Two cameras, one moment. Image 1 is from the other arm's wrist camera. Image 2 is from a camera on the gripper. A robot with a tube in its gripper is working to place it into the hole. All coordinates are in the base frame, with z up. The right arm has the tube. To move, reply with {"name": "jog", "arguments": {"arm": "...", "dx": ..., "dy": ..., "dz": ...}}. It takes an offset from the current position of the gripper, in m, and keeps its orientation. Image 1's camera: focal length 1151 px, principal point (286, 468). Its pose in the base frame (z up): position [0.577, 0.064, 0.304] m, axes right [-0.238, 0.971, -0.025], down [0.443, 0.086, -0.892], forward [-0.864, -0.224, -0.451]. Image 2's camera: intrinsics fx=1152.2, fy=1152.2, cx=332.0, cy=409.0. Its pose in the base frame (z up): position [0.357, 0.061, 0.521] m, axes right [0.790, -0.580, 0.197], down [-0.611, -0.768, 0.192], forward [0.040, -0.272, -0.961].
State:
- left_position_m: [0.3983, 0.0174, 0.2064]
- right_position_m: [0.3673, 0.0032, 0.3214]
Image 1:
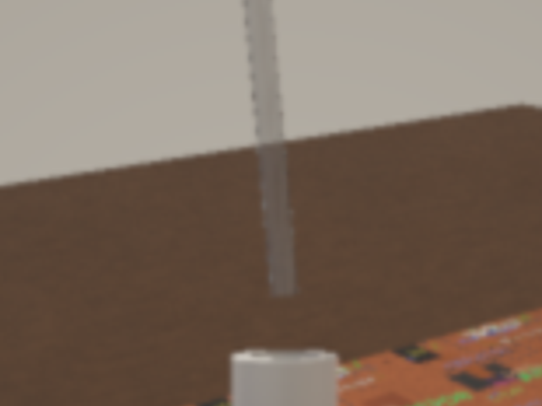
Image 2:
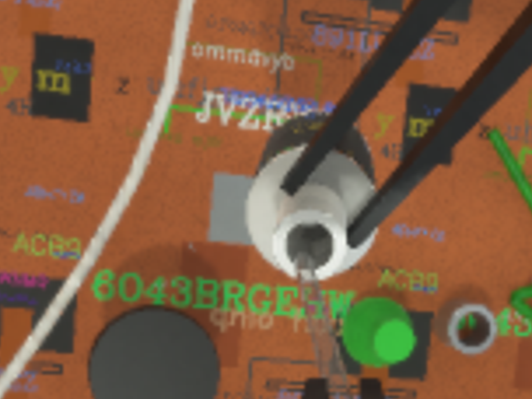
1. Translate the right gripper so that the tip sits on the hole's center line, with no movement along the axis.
{"name": "jog", "arguments": {"arm": "right", "dx": 0.0020, "dy": 0.0005, "dz": 0.0006}}
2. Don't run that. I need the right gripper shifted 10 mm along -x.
{"name": "jog", "arguments": {"arm": "right", "dx": -0.0100, "dy": 0.0000, "dz": 0.0000}}
